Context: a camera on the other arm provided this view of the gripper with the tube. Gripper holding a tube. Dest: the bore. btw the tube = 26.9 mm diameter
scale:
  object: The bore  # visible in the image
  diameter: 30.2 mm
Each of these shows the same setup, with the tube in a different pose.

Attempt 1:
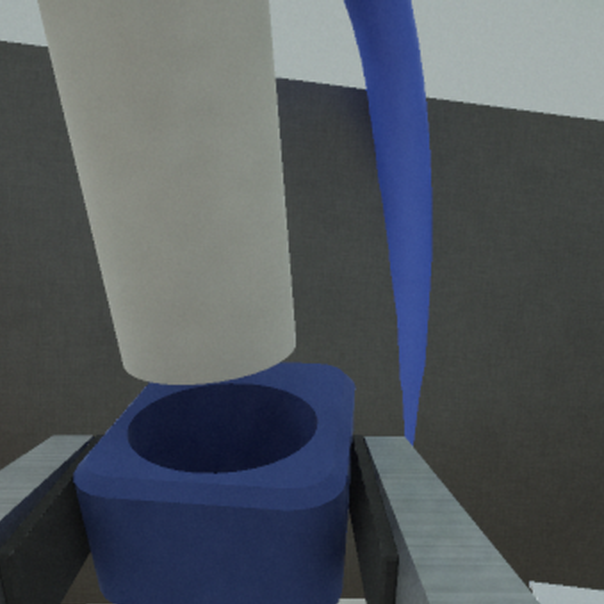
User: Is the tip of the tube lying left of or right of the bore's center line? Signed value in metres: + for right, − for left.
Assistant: -0.0011
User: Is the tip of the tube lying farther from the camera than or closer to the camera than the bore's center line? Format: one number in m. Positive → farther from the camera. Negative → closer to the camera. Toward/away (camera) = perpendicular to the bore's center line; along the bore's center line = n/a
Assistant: 0.0039
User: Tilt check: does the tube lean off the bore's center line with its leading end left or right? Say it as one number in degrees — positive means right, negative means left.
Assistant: 4
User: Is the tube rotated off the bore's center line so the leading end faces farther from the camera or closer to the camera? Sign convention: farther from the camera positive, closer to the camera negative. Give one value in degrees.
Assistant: -1
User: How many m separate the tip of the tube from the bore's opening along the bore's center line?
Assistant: 0.0110 m

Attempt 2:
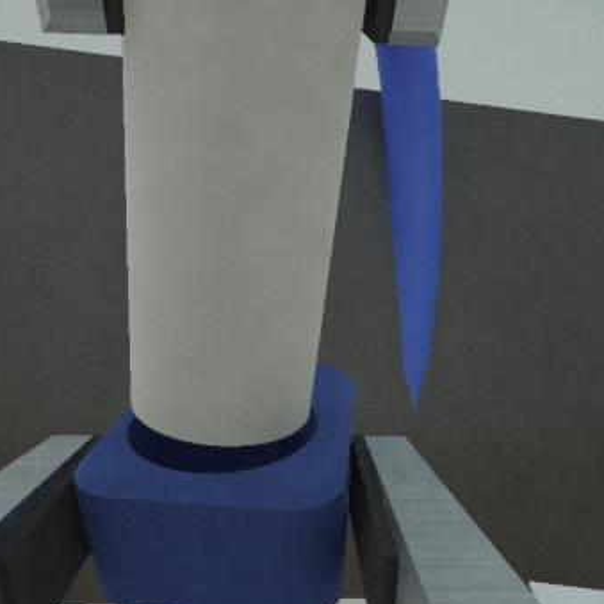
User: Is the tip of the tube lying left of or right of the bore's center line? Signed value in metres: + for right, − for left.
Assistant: 0.0000
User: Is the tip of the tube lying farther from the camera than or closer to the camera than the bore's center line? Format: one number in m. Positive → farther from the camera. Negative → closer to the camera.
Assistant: -0.0021
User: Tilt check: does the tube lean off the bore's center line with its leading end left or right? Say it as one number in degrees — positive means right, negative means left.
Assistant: -7
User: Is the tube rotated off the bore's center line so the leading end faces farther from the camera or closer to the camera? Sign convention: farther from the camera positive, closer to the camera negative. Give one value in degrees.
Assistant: 0
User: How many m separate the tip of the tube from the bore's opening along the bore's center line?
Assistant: 0.0045 m

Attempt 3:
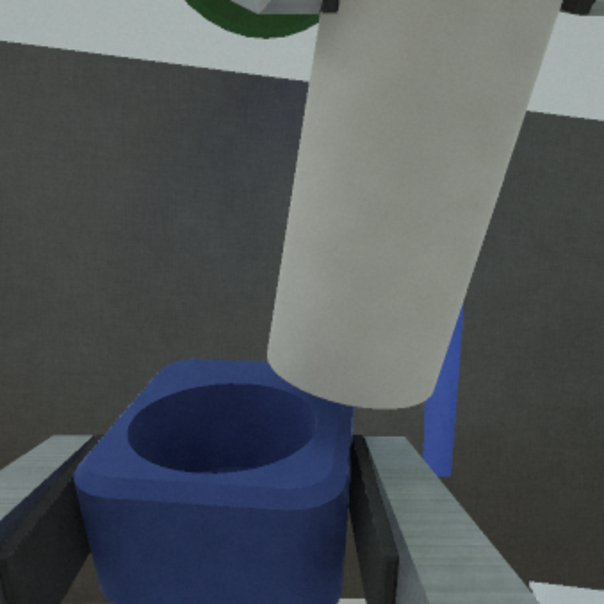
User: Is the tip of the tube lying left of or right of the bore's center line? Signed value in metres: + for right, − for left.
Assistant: 0.0205
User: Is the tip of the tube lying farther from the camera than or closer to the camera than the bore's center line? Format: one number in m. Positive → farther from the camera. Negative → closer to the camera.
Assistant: 0.0036
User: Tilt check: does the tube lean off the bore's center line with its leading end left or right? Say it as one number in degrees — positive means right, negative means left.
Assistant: -10
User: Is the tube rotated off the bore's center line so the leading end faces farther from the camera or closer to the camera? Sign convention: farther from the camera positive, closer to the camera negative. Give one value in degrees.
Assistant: 2
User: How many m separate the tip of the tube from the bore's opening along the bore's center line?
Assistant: 0.0076 m

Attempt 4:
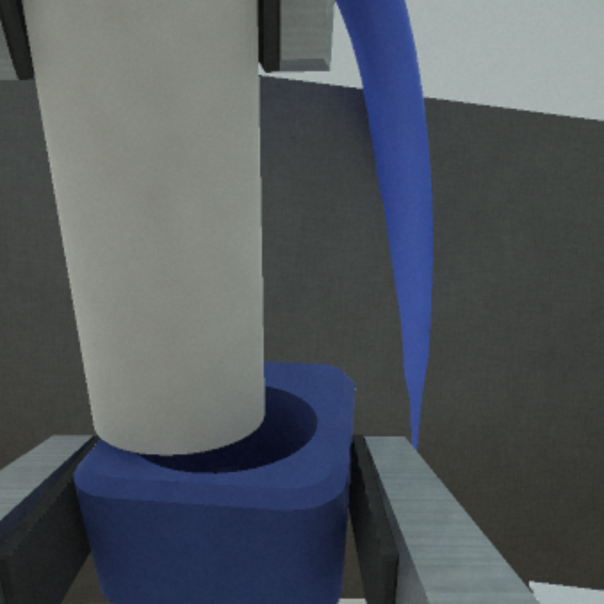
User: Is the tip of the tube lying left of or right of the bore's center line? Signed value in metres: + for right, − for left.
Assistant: -0.0066
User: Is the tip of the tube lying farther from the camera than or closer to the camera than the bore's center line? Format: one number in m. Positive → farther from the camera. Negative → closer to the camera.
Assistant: 0.0022
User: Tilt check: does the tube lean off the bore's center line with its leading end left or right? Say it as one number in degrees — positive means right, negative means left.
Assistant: -2
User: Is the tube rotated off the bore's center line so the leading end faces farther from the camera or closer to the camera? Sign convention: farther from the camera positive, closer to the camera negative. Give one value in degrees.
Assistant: -2
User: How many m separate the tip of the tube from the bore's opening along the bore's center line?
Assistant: 0.0010 m

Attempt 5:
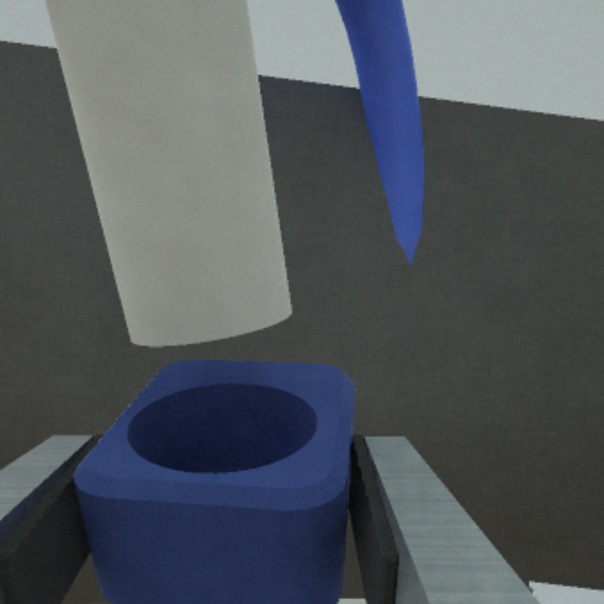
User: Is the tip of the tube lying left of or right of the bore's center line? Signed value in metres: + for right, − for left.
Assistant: -0.0005
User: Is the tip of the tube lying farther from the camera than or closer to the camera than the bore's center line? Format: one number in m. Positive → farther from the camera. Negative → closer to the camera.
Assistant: 0.0113
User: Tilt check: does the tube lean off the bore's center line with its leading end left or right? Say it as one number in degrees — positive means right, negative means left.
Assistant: 6
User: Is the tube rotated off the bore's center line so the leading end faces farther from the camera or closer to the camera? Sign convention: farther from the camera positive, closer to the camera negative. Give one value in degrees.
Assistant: -8
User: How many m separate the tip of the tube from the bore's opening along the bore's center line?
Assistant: 0.0126 m

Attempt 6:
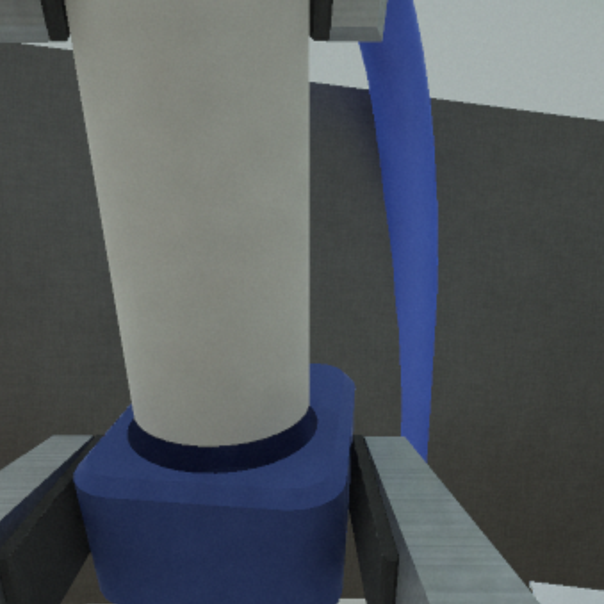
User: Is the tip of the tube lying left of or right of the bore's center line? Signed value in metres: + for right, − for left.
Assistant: 0.0001
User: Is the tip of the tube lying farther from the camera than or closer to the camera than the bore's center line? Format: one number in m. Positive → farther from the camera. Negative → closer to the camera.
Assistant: -0.0012
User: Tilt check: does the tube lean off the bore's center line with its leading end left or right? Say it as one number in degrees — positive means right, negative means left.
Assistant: 0
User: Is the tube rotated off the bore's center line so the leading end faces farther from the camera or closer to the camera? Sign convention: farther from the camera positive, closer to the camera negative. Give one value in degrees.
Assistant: 0
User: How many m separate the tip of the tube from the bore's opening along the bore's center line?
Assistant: 0.0041 m

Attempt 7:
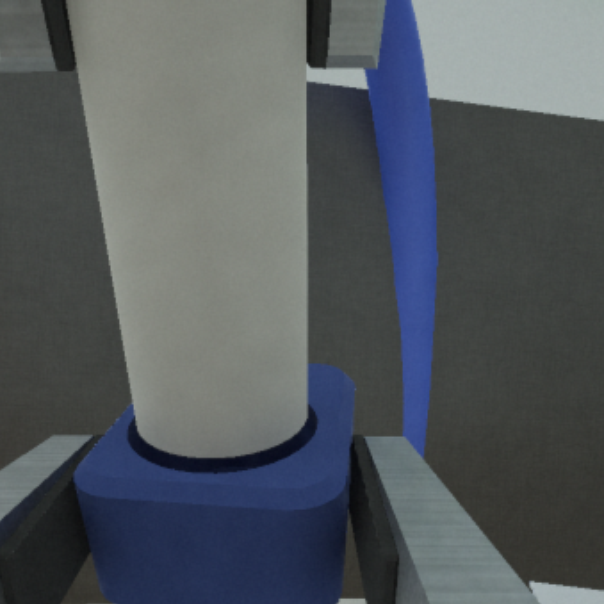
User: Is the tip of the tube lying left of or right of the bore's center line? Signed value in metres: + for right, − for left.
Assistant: 0.0000
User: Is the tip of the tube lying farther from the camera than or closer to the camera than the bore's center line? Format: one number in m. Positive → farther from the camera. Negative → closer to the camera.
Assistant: 0.0000
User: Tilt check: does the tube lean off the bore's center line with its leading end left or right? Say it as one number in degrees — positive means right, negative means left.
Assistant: 0
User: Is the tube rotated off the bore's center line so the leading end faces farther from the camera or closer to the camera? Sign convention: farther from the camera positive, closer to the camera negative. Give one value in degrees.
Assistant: 0
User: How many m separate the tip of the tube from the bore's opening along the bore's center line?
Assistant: 0.0015 m

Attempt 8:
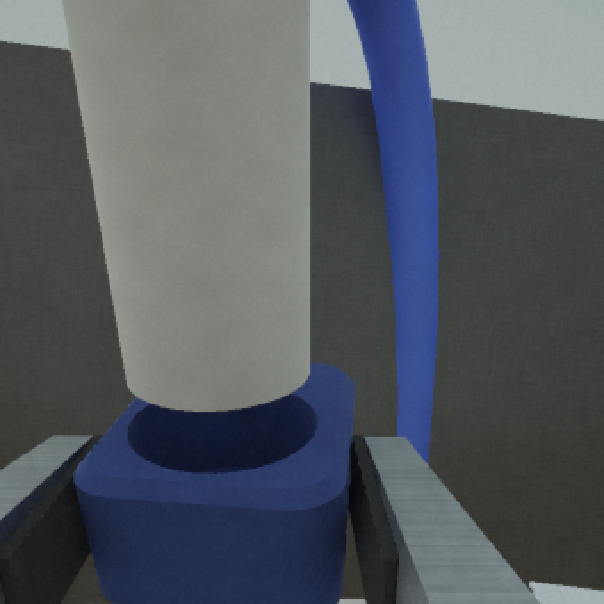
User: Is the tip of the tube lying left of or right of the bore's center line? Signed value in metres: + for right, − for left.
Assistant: 0.0000
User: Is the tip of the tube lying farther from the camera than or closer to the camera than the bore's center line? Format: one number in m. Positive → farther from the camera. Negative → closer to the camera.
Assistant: -0.0024
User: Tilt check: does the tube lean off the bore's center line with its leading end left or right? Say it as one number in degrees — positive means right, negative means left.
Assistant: 0
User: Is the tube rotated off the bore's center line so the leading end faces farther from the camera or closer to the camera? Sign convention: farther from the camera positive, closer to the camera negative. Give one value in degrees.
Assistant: 0
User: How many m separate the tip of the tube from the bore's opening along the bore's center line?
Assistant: 0.0099 m
